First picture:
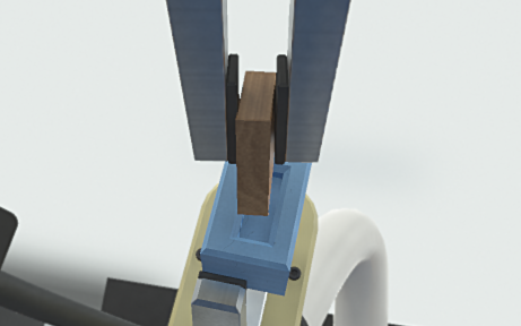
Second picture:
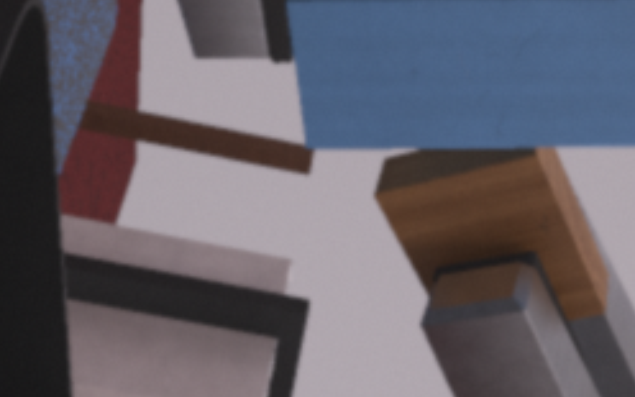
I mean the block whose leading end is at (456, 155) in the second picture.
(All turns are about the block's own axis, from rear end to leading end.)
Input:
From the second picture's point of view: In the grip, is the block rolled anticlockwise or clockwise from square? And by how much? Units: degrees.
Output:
4° anticlockwise

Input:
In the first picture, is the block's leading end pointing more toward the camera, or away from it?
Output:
Away

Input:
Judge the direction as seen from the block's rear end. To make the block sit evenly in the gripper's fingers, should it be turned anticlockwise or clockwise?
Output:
Anticlockwise

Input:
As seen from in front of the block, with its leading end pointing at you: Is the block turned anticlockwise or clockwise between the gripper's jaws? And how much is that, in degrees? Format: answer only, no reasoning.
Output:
4° anticlockwise
